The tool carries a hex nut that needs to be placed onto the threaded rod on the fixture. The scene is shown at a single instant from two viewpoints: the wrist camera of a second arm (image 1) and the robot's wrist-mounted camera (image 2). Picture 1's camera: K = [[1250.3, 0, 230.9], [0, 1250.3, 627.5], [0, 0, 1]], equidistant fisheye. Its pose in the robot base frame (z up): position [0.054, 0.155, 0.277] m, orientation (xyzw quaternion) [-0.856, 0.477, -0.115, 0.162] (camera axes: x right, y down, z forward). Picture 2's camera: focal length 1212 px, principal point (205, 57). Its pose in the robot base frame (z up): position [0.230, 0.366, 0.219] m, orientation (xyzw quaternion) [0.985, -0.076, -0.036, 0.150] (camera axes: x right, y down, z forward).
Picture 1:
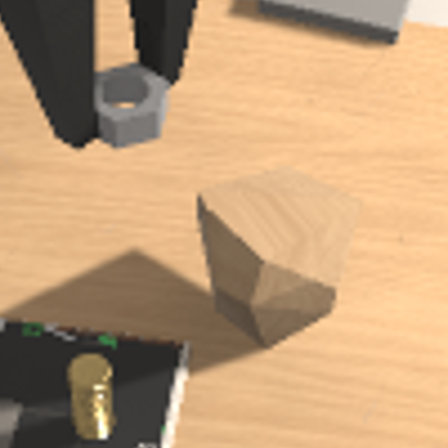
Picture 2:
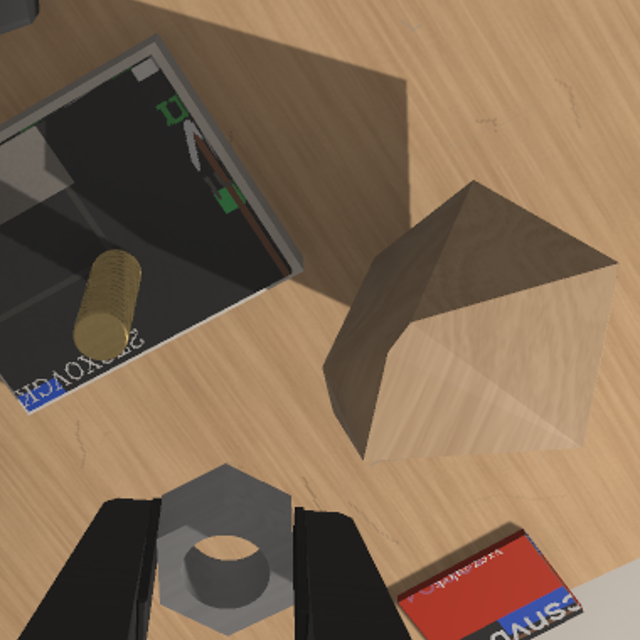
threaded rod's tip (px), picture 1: (89, 369)
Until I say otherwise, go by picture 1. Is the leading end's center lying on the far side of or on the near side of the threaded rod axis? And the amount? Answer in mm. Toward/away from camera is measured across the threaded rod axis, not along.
far side, 23 mm
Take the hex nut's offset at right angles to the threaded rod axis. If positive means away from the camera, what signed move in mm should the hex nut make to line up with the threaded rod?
-23 mm
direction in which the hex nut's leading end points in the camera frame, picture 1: [-0.04, 0.39, 0.92]
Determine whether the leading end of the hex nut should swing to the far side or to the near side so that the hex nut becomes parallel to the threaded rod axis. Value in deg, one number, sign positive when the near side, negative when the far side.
-1
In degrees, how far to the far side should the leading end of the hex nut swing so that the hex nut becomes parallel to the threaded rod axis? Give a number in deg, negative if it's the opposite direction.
+1
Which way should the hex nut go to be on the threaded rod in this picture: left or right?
left
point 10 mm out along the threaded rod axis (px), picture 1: (86, 344)
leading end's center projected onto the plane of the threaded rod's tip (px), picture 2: (238, 296)
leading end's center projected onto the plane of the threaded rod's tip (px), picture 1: (131, 290)
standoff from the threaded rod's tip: 59 mm
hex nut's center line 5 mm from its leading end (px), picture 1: (125, 103)
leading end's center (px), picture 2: (227, 525)
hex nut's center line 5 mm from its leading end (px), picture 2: (226, 552)
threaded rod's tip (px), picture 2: (100, 337)
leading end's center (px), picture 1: (125, 120)
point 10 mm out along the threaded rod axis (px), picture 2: (92, 368)
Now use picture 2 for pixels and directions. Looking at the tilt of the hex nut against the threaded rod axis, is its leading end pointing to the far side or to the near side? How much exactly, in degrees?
far side, 1°
